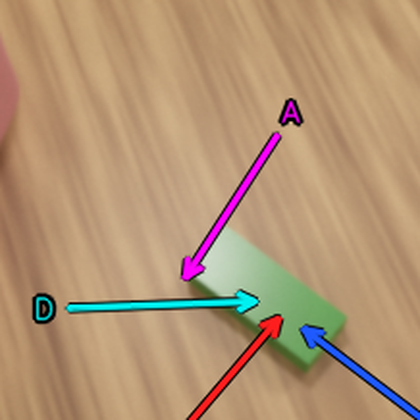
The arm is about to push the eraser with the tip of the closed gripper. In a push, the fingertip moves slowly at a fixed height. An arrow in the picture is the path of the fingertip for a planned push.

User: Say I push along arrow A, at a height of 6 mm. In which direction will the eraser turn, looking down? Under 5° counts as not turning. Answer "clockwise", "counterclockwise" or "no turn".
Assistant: counterclockwise

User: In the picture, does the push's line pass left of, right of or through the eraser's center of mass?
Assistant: Left of it

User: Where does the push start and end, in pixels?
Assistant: From (276, 135) to (185, 276)
